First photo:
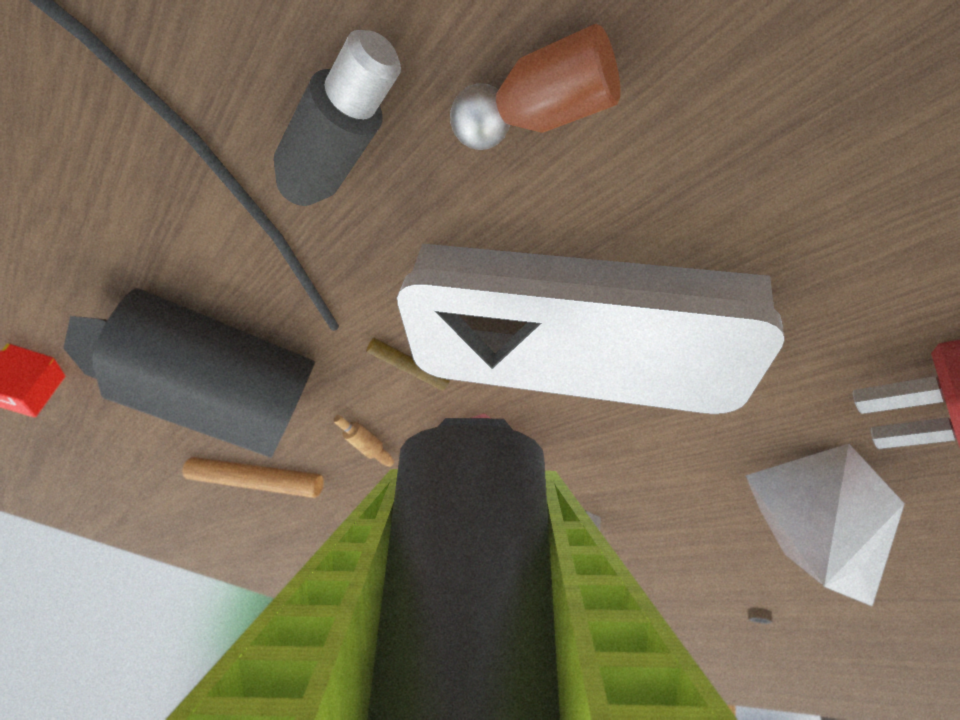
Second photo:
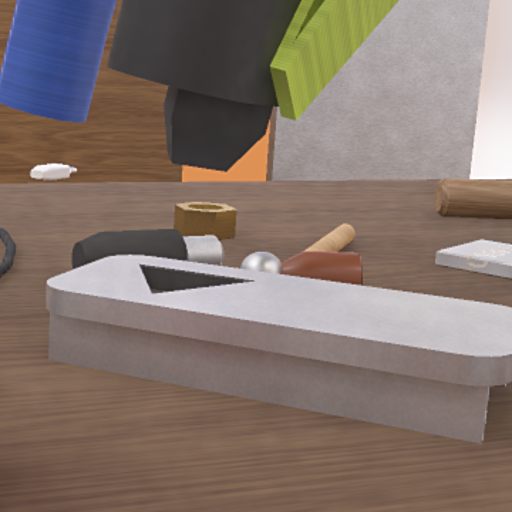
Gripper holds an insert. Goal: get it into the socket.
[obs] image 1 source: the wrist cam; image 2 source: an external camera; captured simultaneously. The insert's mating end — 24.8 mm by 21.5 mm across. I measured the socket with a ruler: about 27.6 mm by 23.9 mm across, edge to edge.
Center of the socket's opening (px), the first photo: [488, 336]
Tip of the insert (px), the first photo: [474, 427]
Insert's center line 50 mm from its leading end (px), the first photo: [468, 646]
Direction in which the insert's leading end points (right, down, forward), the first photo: [0.02, -0.78, 0.62]
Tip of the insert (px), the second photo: [188, 163]
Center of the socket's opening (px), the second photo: [182, 279]
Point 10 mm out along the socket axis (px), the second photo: [184, 234]
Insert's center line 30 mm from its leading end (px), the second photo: [225, 22]
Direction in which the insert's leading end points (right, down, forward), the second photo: [-0.23, 0.95, 0.22]
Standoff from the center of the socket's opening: 26.2 mm
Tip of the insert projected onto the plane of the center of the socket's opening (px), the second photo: [181, 282]
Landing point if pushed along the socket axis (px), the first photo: [493, 343]
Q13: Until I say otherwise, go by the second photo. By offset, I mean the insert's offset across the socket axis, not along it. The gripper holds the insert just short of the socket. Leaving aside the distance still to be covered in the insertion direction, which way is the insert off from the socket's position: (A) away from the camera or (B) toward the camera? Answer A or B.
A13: B
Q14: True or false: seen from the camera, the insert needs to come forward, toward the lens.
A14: False
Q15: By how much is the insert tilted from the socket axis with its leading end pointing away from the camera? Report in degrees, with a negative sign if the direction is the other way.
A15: 0
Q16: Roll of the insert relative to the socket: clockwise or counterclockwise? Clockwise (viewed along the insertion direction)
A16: Clockwise
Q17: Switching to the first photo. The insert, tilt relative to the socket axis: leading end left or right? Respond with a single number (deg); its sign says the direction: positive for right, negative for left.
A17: -10
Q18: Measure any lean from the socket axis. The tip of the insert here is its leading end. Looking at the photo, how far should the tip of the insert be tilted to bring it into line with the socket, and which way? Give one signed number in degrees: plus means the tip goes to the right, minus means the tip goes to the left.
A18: 10°
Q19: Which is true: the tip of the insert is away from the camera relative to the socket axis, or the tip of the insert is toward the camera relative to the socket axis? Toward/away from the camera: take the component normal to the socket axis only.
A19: Away
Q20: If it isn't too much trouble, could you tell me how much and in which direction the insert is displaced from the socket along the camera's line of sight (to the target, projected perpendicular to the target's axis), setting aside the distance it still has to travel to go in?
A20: 3.0 mm away from the camera
